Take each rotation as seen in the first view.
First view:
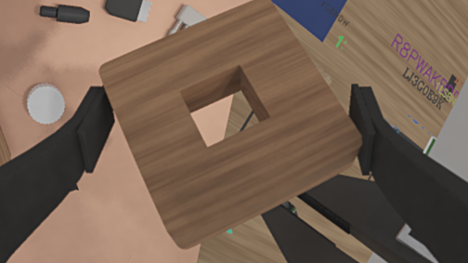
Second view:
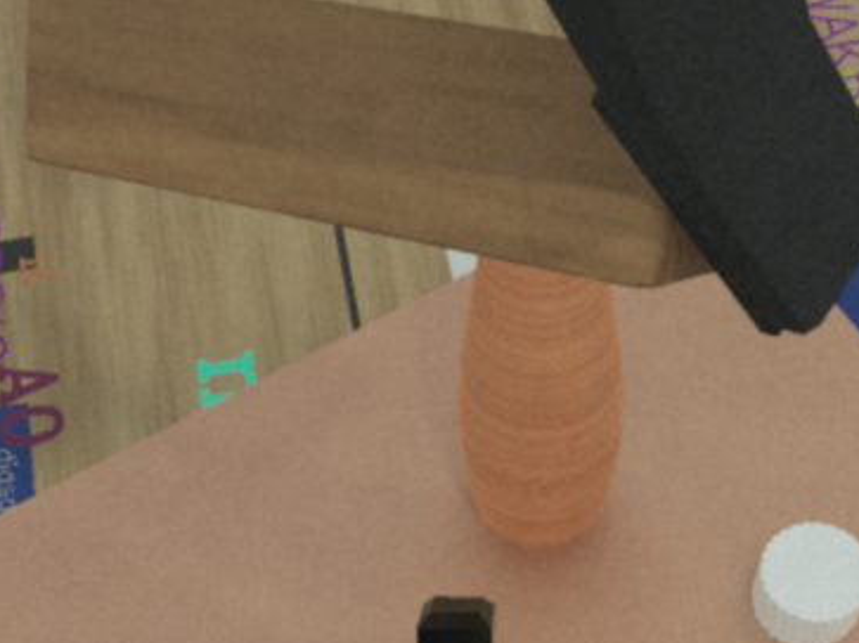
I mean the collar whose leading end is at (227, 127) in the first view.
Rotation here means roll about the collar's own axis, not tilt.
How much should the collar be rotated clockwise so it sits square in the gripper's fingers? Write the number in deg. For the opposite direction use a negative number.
28
